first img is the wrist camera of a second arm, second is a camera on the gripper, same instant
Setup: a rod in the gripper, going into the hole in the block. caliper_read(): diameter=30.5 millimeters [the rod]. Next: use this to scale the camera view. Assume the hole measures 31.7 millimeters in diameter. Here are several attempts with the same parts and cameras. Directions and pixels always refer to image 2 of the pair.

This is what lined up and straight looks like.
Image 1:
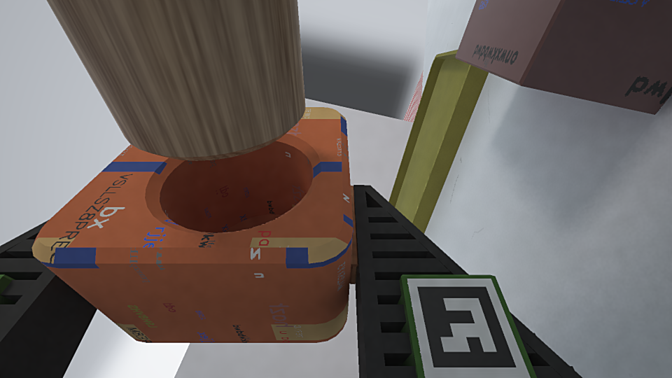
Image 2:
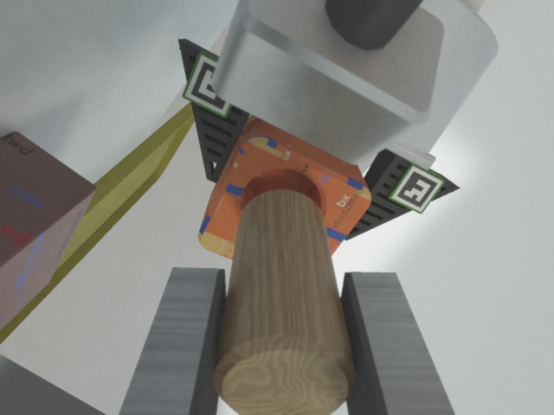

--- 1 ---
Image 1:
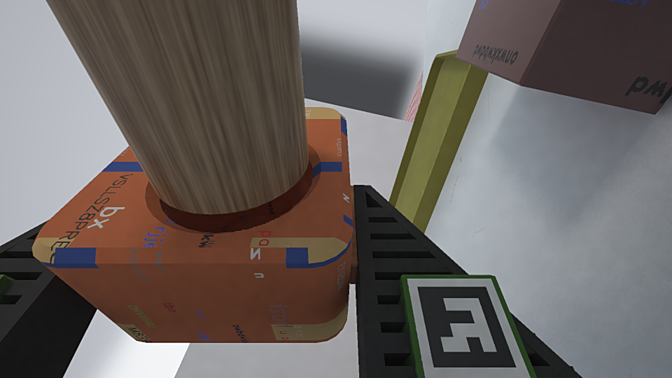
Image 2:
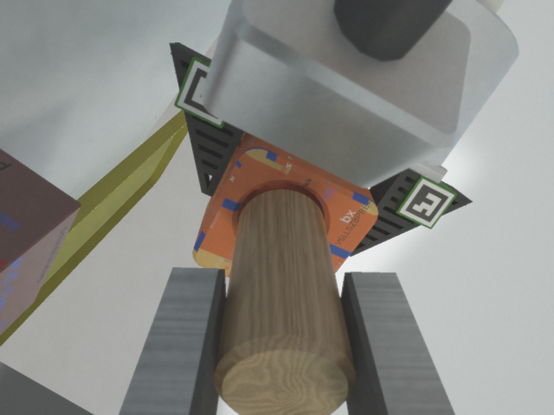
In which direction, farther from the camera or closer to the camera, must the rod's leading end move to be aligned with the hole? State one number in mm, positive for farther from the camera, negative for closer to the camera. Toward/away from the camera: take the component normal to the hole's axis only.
0

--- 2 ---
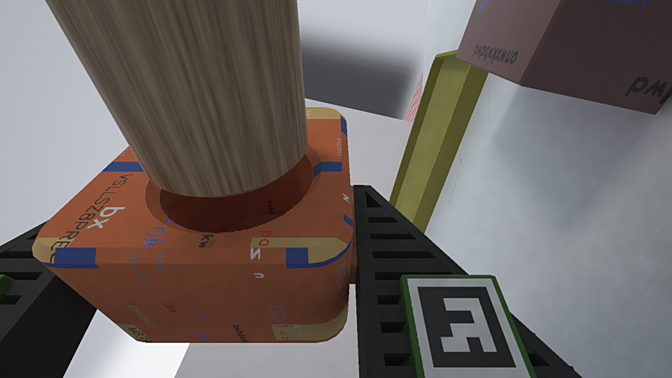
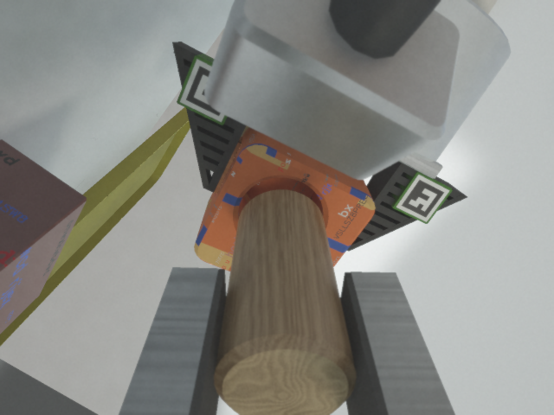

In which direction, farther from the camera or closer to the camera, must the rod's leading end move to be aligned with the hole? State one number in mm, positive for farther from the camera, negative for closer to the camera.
0

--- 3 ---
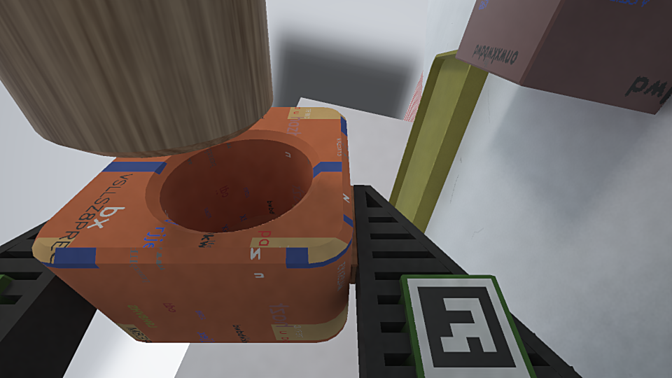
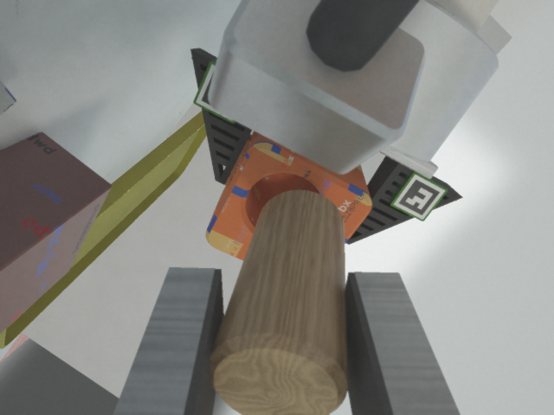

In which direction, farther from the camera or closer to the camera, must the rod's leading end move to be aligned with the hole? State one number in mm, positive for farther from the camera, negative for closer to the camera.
+4

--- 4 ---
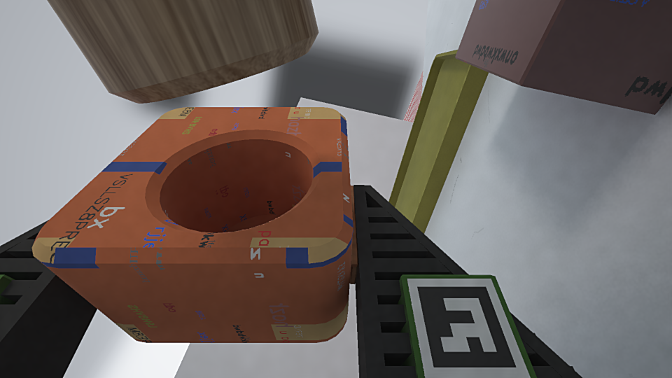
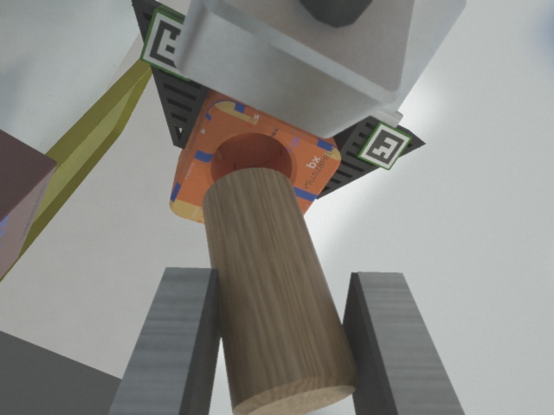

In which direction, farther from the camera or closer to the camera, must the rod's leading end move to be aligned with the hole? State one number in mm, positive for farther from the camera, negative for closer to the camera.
+4

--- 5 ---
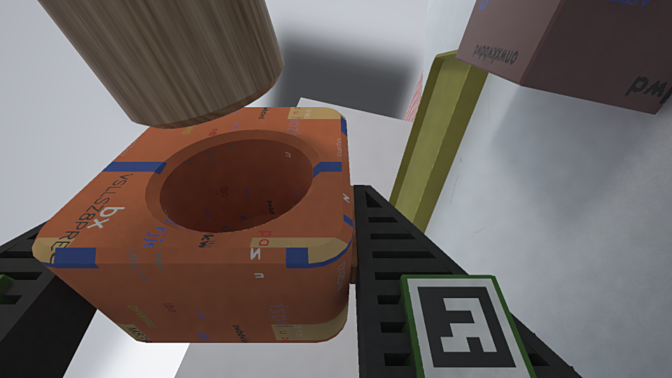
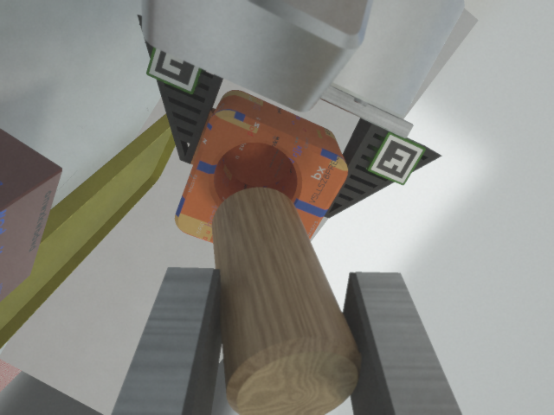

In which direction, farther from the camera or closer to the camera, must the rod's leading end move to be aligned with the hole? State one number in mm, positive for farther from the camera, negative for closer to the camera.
-8
